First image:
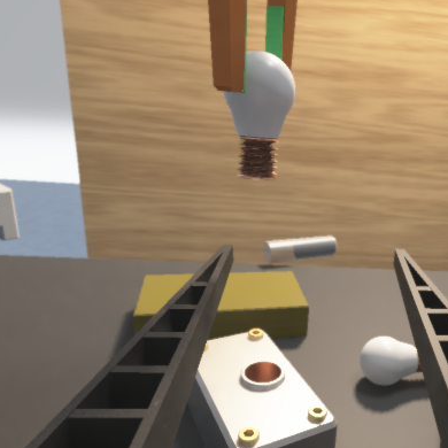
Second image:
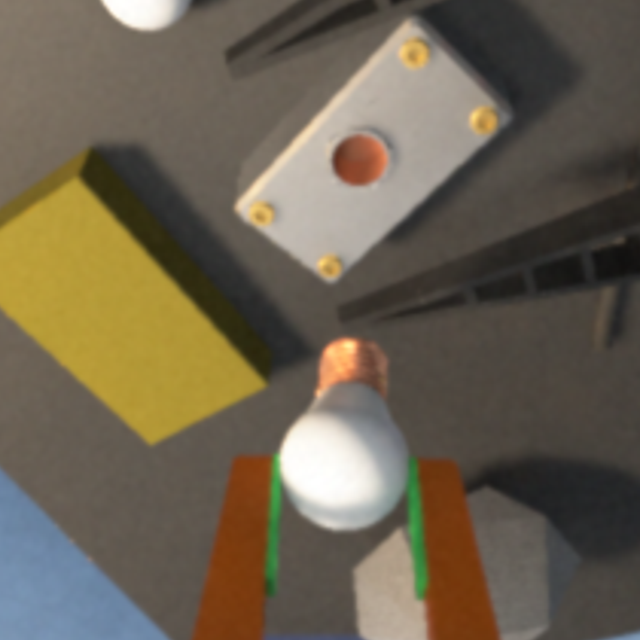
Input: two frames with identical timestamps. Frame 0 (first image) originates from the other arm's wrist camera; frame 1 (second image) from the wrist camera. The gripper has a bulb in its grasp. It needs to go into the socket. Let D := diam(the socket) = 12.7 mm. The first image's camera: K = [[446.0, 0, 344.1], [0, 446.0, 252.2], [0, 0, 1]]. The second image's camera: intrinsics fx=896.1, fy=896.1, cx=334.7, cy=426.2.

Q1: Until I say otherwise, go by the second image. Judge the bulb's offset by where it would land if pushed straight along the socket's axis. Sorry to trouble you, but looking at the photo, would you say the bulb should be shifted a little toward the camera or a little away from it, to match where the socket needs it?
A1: toward
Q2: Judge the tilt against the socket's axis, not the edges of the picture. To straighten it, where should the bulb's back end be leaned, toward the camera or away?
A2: It should be leaned toward the camera.
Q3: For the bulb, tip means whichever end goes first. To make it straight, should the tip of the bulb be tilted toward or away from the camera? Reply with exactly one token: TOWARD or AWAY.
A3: AWAY
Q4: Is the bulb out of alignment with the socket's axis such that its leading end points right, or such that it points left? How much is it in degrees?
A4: 5 degrees right
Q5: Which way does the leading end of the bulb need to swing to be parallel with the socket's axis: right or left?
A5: left
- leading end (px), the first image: (256, 177)
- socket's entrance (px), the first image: (263, 371)
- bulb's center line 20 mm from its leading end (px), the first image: (259, 108)
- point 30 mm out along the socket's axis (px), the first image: (265, 292)
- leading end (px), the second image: (354, 361)
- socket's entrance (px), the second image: (358, 160)
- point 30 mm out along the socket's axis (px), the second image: (361, 230)
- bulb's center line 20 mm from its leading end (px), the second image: (347, 442)
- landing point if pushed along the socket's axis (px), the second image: (350, 181)
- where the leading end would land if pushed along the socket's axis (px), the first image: (252, 365)
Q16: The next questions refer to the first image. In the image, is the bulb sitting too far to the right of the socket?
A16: No
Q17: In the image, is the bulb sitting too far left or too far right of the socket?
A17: Left
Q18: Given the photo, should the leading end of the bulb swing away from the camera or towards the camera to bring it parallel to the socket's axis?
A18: away
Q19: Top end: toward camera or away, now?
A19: away
